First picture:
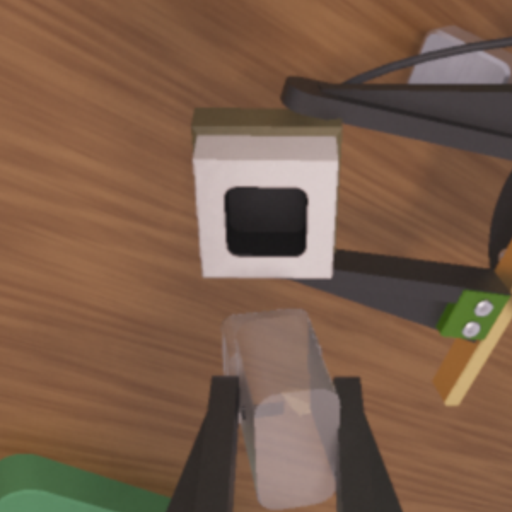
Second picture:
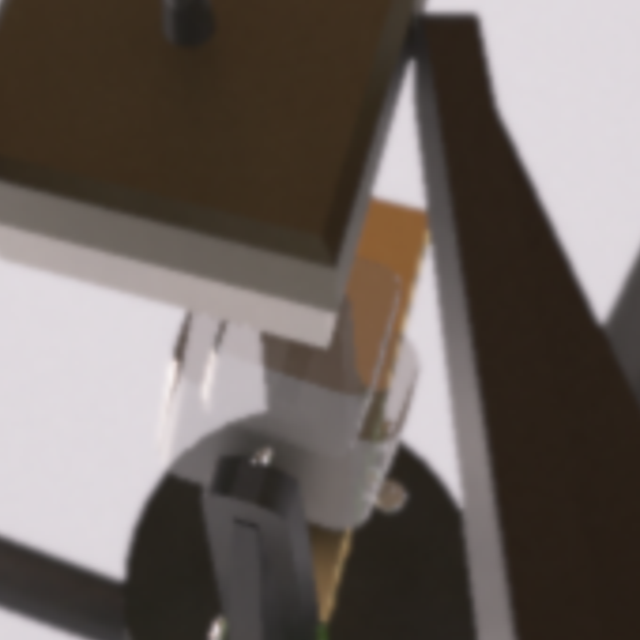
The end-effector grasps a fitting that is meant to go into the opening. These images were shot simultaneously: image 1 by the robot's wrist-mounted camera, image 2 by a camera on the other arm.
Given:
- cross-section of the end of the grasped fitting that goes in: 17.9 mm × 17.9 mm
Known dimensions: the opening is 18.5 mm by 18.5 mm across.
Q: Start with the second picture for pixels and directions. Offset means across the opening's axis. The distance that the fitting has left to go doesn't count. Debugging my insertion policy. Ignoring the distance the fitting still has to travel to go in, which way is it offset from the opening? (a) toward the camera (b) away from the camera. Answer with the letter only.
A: a
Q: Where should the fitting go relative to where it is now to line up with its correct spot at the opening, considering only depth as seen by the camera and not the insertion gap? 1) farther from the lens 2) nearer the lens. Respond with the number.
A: 1
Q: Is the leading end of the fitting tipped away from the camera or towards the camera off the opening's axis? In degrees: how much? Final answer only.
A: 8 deg away
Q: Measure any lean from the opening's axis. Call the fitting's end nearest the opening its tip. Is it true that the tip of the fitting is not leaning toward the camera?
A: Yes
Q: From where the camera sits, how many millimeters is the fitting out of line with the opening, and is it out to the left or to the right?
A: 8.2 mm, to the right
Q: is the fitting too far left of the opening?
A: no
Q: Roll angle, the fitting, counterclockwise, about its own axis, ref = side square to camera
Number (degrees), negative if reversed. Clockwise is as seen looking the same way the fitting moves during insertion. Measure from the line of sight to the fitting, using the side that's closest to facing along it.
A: 1
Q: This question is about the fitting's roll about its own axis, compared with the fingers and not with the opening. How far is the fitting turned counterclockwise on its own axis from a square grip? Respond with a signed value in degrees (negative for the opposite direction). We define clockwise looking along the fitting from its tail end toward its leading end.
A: 1
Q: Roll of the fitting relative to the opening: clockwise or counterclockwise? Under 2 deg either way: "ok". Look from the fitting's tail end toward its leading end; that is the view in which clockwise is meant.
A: ok
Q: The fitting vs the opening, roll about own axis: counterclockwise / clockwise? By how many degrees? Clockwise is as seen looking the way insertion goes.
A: 0 deg
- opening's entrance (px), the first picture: (266, 223)
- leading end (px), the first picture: (264, 346)
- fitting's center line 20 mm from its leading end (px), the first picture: (283, 405)
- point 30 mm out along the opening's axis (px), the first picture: (262, 305)
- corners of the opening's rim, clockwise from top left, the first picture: (224, 187), (307, 188), (305, 256), (227, 256)
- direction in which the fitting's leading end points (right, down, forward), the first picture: [-0.20, -0.59, 0.78]
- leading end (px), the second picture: (310, 310)
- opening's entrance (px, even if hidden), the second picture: (211, 154)
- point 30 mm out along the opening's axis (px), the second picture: (231, 278)
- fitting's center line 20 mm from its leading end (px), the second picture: (285, 397)
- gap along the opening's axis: 32.2 mm
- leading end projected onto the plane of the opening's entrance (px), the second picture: (301, 180)
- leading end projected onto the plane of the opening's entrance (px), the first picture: (268, 255)
